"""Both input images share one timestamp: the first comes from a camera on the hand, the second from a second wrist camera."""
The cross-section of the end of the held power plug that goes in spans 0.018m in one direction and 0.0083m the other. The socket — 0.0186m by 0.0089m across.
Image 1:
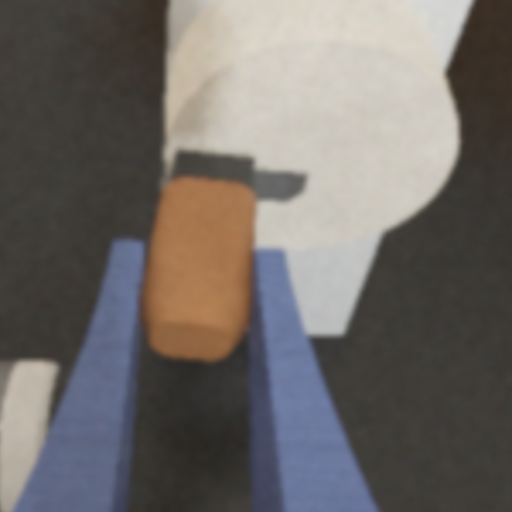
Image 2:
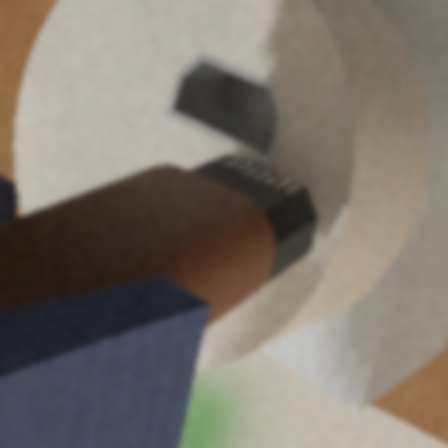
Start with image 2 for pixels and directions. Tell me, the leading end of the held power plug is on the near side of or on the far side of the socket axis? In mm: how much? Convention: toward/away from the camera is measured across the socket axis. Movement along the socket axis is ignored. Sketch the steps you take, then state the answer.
Image 2: leading end at [261, 196], socket at [227, 103]
Image 1: leading end at [214, 166], socket at [262, 185]
Let g be the gap along the axis, d the offset away from image 2's camera, and s the offset downward in image 2
s ≈ 13.2 mm
In image 2 it looks -5.1 mm out along the axis: 0.59 g + 0.8 d - 0.08 s = -5.1
In image 1 it looks -4.8 mm out along the axis: 0.73 g - 0.18 d - 0.66 s = -4.8
Solving: g = 3.5 mm, d = -7.6 mm
=> 7.6 mm to the near side
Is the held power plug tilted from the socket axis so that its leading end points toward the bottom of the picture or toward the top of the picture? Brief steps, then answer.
Leading end at [261, 196]
30 mm back along its center line: [105, 279]
If it were straight, that would be at [98, 222]
The difference has a component of 57.9 px toward the bottom of the picture
At about 10.1 px/mm, that's 57.9 / 10.1 = 5.7 mm
Its rear end leans asin(5.7 / 30) = 11° that way, so its leading end points toward the top of the picture
=> up
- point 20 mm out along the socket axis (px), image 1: [265, 251]
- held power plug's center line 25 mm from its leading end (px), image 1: [204, 238]
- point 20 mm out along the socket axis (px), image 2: [131, 100]
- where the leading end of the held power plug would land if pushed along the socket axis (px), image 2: [275, 194]
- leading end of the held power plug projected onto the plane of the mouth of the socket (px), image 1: [214, 156]
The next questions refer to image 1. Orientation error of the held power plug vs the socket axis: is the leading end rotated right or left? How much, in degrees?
4° right
